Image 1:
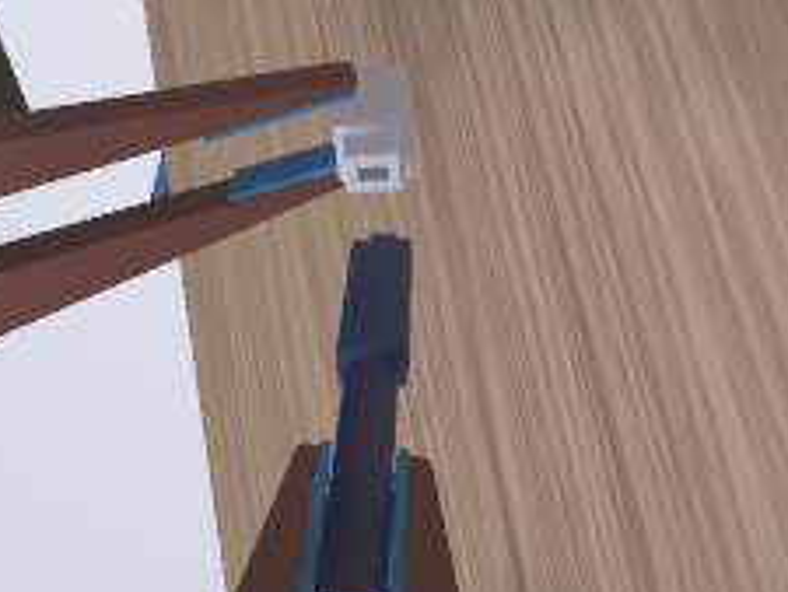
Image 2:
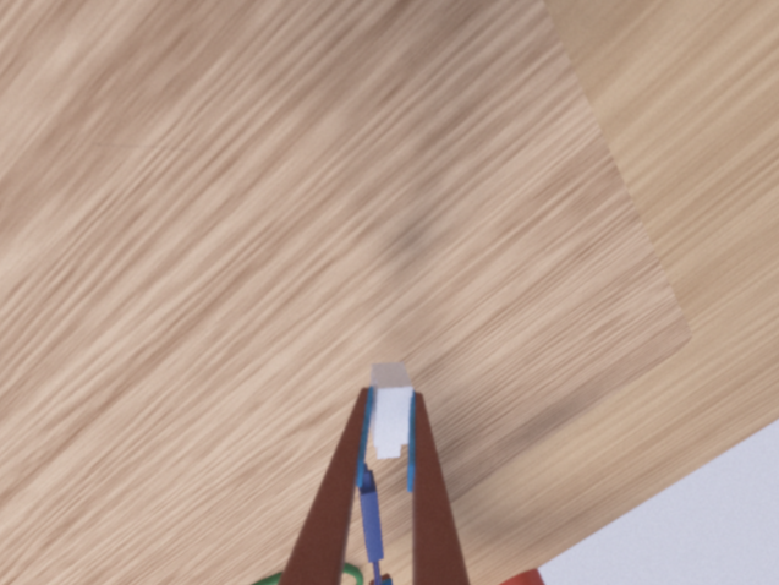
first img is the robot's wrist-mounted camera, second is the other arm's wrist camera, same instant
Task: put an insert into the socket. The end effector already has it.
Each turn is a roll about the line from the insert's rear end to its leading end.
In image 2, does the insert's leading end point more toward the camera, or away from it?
Toward

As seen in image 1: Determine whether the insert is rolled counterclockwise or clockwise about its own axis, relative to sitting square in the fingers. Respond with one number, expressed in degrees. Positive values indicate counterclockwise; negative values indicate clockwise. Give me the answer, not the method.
+7

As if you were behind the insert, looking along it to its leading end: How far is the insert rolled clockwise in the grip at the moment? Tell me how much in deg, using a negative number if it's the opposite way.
-7
